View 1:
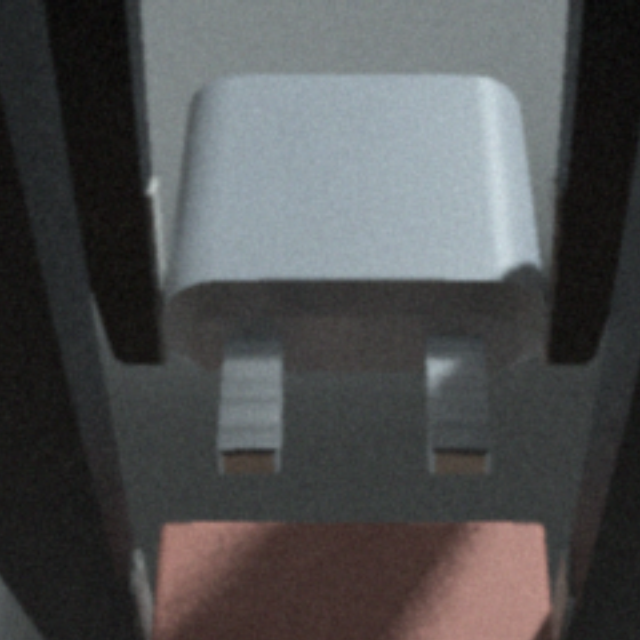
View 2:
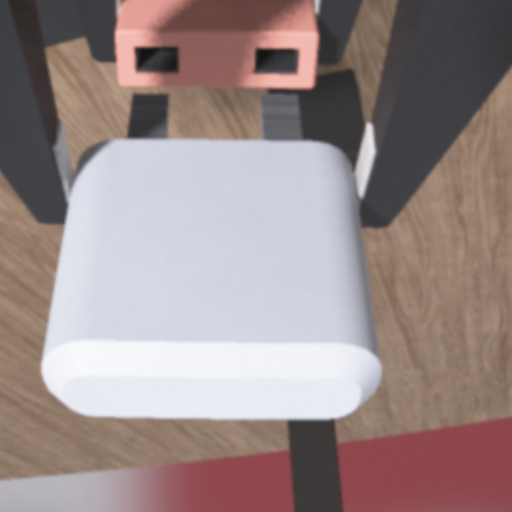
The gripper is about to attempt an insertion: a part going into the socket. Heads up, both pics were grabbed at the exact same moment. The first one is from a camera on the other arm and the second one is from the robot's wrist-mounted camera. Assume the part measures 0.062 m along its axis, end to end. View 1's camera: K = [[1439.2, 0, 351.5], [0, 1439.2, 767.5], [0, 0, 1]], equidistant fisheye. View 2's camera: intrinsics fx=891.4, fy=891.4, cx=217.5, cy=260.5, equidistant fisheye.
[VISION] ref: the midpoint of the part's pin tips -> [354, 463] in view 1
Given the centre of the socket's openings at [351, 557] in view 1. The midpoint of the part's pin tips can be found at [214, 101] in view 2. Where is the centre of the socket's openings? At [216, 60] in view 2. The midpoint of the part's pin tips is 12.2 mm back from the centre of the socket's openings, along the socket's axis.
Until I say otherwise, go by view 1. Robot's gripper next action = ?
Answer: It's lined up and straight, so push it straight in.
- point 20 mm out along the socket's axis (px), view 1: [351, 405]
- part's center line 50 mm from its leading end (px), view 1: [354, 160]
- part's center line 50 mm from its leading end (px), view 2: [212, 325]
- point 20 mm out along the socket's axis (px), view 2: [216, 126]
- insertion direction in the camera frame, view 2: [0.00, -0.72, 0.69]
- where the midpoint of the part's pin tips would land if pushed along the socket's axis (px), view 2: [215, 62]
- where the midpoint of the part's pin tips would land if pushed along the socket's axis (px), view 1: [354, 559]

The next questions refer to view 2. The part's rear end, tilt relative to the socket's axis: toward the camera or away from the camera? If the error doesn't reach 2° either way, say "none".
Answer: none
